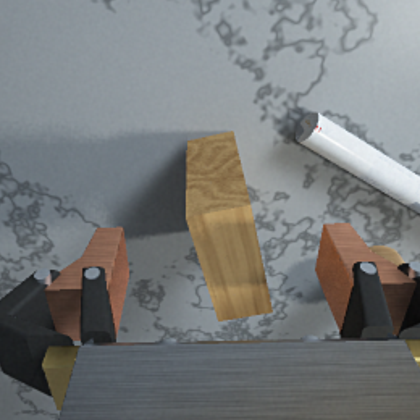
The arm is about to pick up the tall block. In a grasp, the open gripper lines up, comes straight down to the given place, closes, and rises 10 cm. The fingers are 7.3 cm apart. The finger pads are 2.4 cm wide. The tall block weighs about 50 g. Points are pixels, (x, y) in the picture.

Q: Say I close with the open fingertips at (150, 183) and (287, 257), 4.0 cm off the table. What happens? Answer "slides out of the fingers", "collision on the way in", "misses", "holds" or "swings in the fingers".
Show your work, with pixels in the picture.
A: Way in: clear.
The fingers overlap it by 2.3 cm from their tips.
Width at the pads: 4.7 cm
Once gripped, the pads press on it head-on.
Weight: about 50 g
Center of mass: (226, 219), 0.4 cm horizontally from the middle of where it's gripped
The pads can hold that.
Answer: holds
